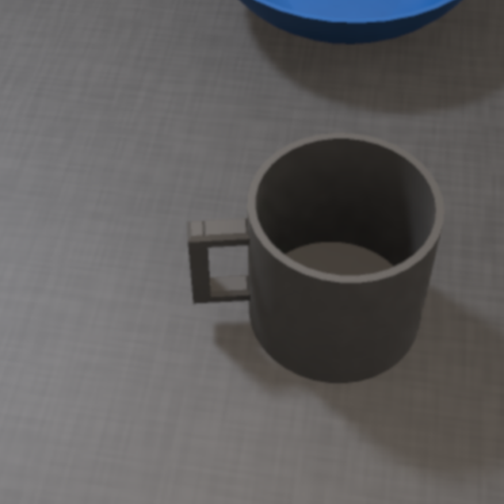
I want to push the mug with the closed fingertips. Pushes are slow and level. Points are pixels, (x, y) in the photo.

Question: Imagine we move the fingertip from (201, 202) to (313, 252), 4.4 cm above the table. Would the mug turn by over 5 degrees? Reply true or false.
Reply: false
